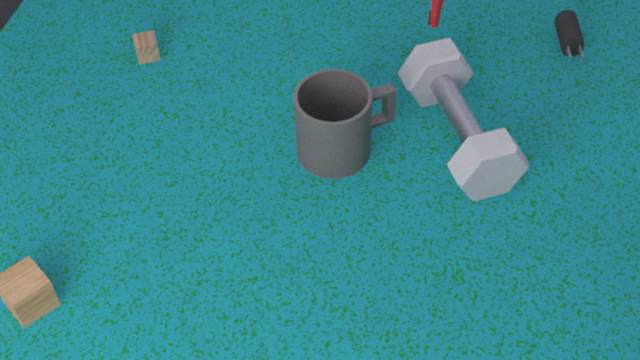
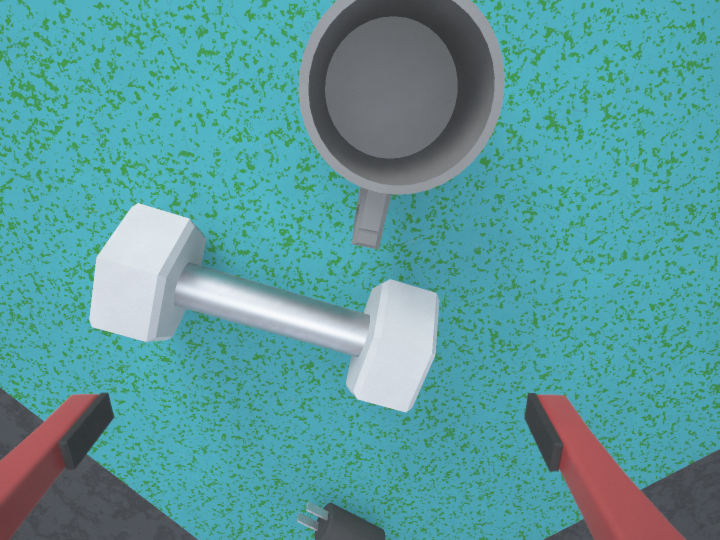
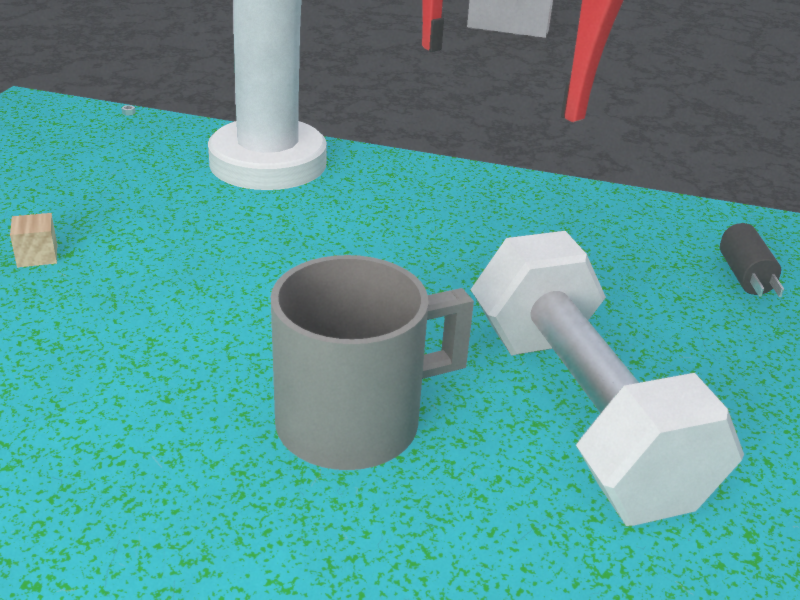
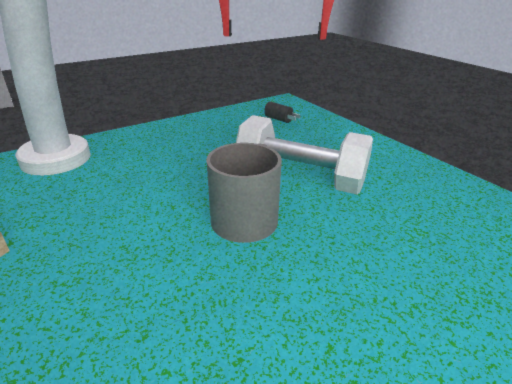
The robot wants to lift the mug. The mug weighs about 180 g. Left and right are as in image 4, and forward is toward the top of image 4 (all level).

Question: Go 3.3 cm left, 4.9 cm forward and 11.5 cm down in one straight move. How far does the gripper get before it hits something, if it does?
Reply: All the way
